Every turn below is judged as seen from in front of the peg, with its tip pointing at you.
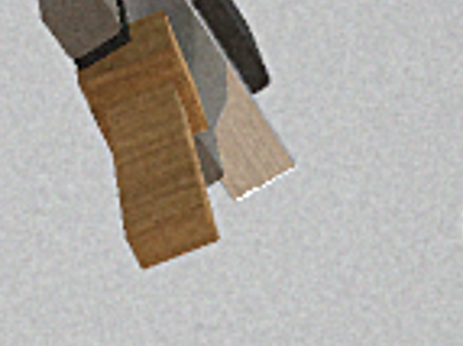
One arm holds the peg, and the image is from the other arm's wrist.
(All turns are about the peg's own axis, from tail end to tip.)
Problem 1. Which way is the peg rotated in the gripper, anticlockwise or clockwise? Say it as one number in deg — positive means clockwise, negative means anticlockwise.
10

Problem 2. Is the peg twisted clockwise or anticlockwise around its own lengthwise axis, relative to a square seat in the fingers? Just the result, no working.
clockwise
